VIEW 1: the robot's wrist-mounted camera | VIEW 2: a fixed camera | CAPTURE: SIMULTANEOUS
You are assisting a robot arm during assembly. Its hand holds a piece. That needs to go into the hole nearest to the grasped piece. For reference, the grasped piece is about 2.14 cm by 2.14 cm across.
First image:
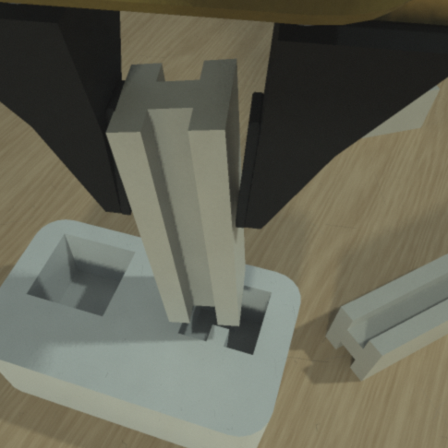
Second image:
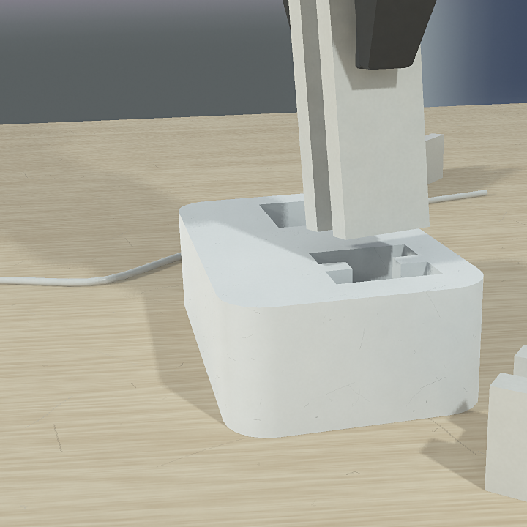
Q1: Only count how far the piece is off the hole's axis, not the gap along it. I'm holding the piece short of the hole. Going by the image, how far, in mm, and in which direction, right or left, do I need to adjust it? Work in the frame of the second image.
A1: 1.6 mm, right

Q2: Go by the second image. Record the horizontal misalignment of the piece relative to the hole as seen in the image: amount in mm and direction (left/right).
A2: 1.6 mm left

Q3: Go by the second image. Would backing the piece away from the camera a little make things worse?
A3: Yes

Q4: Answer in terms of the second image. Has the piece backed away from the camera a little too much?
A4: Yes

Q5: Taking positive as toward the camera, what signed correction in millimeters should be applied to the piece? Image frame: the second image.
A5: +6.2 mm

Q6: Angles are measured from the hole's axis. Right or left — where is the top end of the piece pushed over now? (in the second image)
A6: It is pushed over to the left.

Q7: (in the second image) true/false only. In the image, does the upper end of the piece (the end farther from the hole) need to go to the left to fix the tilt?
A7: false

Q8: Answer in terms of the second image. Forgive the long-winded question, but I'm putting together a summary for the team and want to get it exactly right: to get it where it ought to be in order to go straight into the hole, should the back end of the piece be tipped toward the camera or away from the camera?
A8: Toward
